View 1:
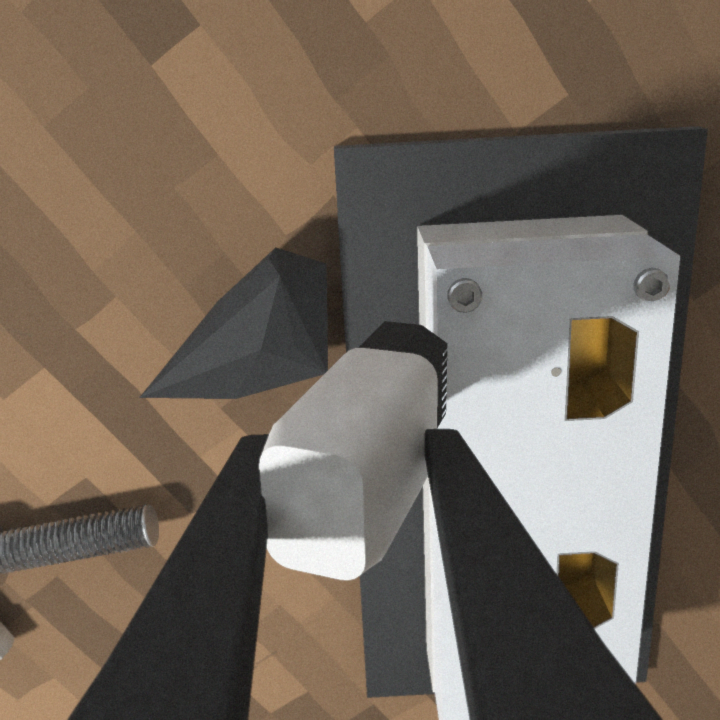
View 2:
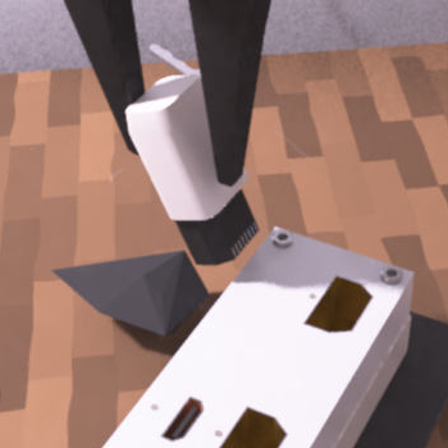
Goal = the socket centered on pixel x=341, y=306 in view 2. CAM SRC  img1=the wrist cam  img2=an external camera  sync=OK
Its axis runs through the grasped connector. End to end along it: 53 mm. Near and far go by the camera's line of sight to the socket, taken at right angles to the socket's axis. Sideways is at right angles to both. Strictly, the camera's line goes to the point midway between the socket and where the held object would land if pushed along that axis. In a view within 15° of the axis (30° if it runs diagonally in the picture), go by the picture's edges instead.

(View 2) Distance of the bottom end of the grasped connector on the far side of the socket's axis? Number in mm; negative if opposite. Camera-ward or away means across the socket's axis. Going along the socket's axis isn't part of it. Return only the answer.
21.4

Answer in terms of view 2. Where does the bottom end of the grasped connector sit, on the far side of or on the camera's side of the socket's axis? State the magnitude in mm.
21.4 mm to the far side

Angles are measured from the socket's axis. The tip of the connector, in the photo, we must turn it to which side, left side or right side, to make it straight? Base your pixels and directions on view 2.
left

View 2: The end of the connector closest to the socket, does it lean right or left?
It leans right.

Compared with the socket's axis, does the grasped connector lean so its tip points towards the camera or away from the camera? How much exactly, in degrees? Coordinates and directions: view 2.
11° towards

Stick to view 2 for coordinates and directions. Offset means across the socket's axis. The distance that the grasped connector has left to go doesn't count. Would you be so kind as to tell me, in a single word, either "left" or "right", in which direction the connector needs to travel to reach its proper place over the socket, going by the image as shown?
right

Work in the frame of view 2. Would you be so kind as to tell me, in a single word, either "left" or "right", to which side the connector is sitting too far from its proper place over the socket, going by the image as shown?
left
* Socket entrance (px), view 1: [601, 369]
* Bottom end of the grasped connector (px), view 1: [415, 374]
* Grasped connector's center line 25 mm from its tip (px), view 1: [375, 429]
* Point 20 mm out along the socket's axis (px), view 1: [634, 410]
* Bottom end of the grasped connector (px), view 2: [230, 244]
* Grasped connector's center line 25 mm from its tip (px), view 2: [200, 176]
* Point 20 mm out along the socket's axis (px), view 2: [343, 257]
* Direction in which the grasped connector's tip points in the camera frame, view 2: [0.32, 0.77, 0.55]
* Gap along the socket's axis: 6.1 mm
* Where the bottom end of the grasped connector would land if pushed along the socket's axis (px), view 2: [231, 259]
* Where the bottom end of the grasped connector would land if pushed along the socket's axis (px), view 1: [413, 363]

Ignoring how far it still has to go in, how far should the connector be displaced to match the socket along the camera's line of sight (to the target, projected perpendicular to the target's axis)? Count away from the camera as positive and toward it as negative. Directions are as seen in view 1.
+20.3 mm

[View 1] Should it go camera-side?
No.
